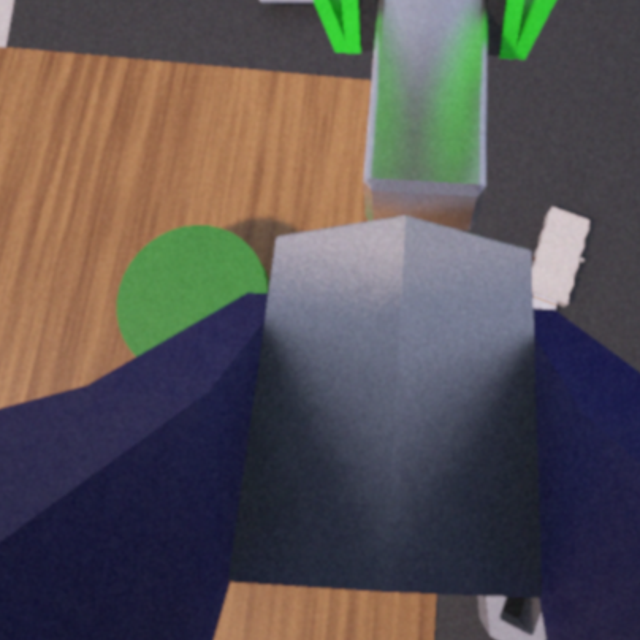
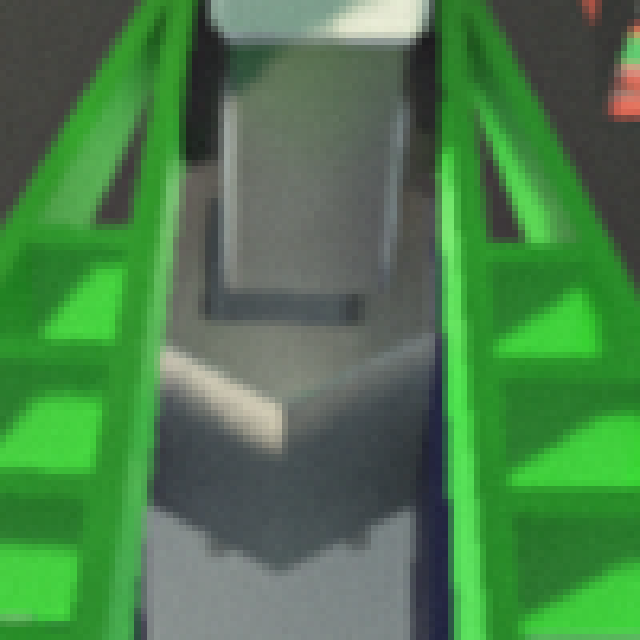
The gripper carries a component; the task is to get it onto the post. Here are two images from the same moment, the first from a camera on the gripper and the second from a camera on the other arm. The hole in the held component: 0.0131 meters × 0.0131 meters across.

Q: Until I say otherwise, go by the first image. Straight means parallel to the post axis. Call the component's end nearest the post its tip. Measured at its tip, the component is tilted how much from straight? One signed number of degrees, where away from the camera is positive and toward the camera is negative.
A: +2°

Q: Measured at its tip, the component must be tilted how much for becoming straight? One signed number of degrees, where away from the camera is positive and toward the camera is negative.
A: -2°

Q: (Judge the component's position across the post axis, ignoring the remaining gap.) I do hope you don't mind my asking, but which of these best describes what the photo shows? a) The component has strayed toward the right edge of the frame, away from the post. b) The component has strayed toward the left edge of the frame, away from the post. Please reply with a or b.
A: b

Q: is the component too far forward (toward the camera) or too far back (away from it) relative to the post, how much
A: too far back, 1.2 mm

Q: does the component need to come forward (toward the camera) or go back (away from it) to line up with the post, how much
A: forward, 1.2 mm
